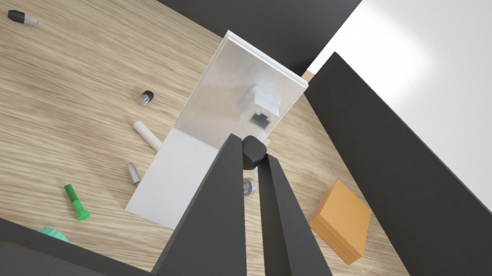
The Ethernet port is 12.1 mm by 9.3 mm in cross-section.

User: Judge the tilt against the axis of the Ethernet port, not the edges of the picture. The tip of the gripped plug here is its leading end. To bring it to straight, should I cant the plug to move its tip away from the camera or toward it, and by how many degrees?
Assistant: Tip toward the camera, 14.0°
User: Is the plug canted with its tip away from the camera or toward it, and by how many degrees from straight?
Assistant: Tip away from the camera, 14.0°
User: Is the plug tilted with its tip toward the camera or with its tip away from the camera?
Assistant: It's tilted 14.0° with its tip away from the camera.
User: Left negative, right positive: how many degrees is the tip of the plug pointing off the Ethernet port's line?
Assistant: 16.9°
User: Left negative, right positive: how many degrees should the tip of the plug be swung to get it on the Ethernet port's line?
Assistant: -16.9°
